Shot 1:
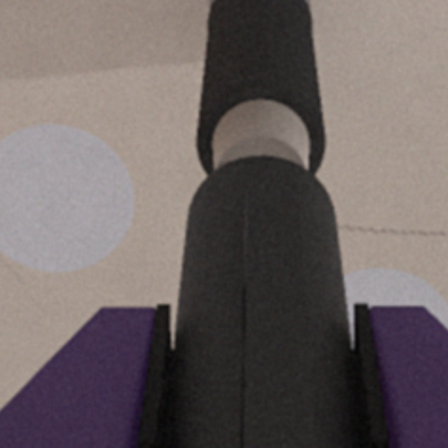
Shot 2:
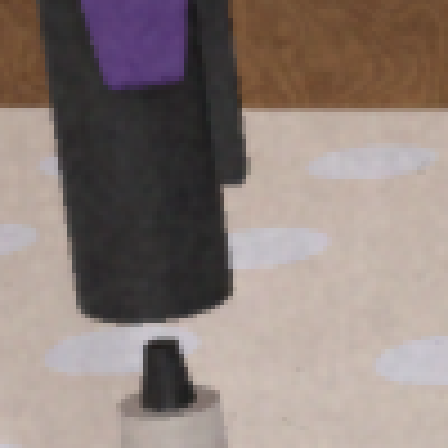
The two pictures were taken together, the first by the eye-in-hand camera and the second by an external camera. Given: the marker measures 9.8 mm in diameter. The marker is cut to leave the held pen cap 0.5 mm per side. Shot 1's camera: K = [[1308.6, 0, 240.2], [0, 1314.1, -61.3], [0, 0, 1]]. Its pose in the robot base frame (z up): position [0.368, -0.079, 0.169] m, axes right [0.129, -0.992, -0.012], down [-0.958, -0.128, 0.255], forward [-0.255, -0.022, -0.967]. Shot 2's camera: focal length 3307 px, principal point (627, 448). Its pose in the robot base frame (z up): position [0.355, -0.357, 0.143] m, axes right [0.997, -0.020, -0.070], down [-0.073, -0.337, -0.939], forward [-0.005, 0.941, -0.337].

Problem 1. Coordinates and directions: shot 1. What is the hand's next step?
It's lined up and straight, so slide it straight on.
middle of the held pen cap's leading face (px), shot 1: (261, 223)
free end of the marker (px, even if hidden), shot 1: (261, 203)
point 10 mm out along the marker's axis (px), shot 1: (261, 257)
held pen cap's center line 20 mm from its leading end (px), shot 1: (262, 348)
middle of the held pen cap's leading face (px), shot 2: (156, 300)
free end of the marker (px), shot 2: (161, 343)
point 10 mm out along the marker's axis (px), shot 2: (147, 230)
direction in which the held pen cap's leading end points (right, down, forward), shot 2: [0.07, 0.94, 0.34]
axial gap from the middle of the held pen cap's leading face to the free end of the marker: 4 mm
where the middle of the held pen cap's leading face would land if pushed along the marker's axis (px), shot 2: (161, 343)
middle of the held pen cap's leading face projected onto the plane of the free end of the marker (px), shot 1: (261, 203)
